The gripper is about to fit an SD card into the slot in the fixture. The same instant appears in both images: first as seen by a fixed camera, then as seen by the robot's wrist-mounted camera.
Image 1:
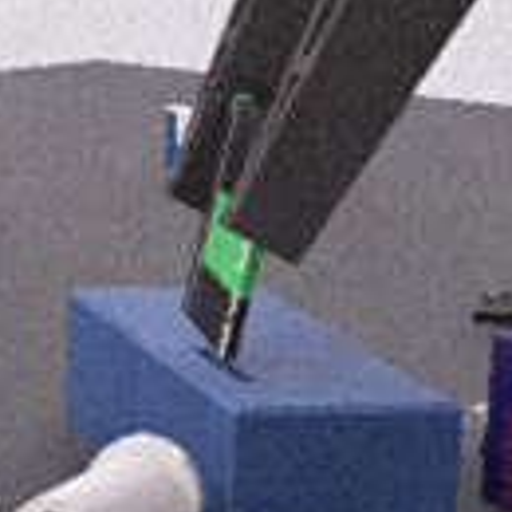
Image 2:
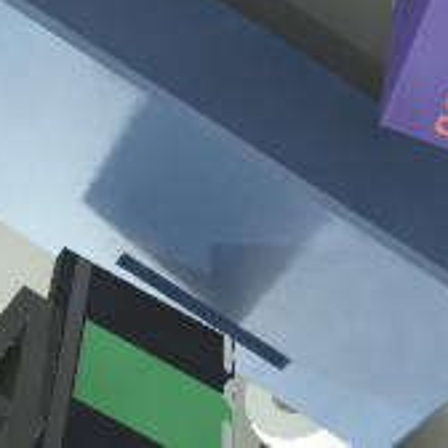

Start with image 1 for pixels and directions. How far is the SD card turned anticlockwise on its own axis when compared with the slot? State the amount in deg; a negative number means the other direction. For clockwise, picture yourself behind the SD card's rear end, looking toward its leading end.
-1
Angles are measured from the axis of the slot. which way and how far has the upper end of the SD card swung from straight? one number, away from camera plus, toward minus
-3°
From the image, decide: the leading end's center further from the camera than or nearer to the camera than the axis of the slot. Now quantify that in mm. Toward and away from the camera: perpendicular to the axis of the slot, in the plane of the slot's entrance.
Further, 7.0 mm
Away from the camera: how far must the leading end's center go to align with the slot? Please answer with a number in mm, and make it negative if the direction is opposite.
-7.0
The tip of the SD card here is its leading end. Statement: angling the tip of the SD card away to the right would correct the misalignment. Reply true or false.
true
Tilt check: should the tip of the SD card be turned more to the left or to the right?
right
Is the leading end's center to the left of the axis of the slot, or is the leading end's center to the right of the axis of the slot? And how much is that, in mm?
Left, 2.4 mm
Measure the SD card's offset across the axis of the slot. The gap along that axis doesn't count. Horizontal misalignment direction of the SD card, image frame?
left
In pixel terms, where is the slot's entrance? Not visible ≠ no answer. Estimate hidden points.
x=223, y=364
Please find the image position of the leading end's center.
x=207, y=336
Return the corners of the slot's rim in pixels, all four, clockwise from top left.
x=191, y=348, x=208, y=348, x=257, y=381, x=239, y=382
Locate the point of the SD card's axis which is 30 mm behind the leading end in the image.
x=259, y=127
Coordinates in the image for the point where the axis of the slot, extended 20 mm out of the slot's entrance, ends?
x=229, y=220
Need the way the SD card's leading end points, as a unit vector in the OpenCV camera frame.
[-0.22, 0.88, 0.41]
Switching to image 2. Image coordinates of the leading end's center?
x=145, y=298
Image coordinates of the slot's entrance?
x=203, y=311
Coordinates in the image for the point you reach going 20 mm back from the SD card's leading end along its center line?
x=130, y=444
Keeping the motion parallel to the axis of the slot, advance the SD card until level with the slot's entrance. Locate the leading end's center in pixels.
x=151, y=280
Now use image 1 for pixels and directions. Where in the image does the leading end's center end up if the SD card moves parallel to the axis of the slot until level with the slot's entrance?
x=206, y=355
